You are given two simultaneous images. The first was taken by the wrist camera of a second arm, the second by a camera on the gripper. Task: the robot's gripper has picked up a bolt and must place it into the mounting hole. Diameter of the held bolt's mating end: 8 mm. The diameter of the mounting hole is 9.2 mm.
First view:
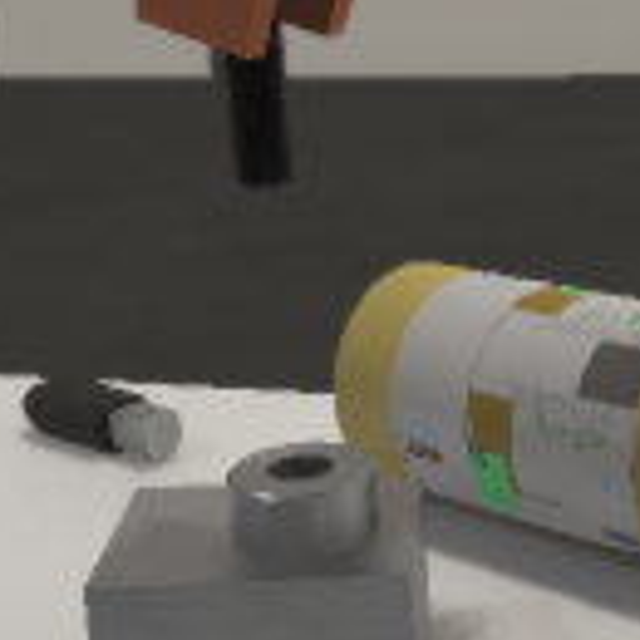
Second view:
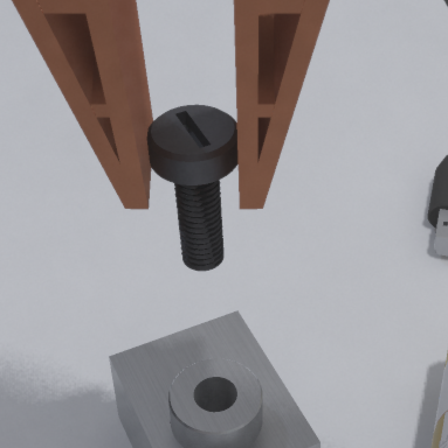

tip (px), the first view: [264, 183]
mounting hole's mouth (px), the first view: [300, 467]
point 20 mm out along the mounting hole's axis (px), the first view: [290, 323]
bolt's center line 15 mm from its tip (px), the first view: [253, 70]
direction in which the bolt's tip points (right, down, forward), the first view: [0.07, 0.98, 0.17]
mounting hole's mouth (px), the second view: [215, 394]
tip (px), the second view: [203, 257]
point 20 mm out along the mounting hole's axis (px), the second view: [212, 332]
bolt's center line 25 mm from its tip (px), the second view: [194, 150]
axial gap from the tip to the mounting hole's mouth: 39.2 mm
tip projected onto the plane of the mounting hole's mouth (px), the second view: [210, 388]
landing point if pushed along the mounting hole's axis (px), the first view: [286, 469]

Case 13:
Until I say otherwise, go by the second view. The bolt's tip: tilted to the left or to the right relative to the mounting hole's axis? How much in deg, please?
right, 1 deg

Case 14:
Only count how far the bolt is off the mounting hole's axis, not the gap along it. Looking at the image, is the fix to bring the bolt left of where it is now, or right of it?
The fix is to bring it right.

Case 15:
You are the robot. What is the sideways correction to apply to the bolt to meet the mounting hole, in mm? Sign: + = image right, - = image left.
+1.1 mm

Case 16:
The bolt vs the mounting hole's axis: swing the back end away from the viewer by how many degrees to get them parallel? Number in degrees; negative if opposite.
0

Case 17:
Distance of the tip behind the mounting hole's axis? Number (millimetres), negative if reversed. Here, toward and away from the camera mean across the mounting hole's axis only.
1.6

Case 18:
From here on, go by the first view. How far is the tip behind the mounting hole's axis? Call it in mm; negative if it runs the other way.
-0.1
